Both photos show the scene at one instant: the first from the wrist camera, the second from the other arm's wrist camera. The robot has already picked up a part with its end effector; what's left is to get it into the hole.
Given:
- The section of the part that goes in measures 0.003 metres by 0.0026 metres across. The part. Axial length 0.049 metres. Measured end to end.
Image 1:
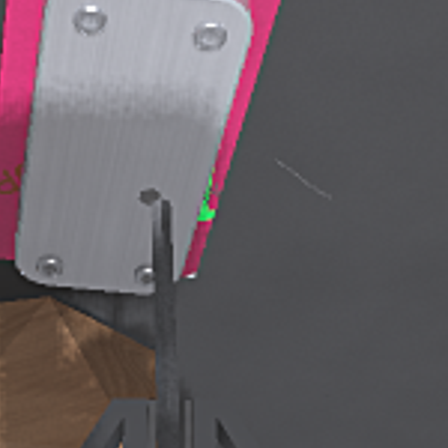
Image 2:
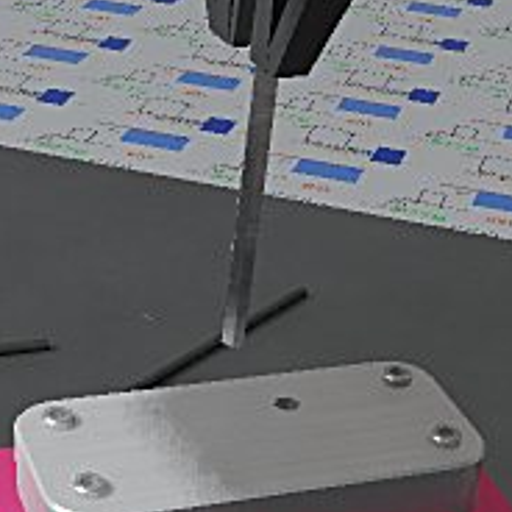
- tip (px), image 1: (161, 204)
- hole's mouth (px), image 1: (150, 197)
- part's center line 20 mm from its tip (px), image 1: (165, 326)
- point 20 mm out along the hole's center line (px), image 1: (154, 302)
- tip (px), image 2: (232, 341)
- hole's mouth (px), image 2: (287, 404)
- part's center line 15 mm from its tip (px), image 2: (247, 219)
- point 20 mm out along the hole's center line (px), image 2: (302, 252)
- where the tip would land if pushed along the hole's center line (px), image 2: (227, 412)
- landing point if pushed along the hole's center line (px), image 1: (158, 155)
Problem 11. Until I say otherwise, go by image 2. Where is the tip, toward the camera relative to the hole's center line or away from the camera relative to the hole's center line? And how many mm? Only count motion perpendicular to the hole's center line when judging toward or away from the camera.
3.3 mm toward
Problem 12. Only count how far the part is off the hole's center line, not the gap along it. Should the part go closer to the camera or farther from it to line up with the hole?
Farther
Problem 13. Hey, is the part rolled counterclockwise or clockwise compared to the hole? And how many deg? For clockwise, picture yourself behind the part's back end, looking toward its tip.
Can't tell exactly from this view: somewhere between 15° clockwise and 21° counterclockwise. A closer look or another angle would help.
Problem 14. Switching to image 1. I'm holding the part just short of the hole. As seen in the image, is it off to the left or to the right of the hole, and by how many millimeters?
To the right, 1.4 mm
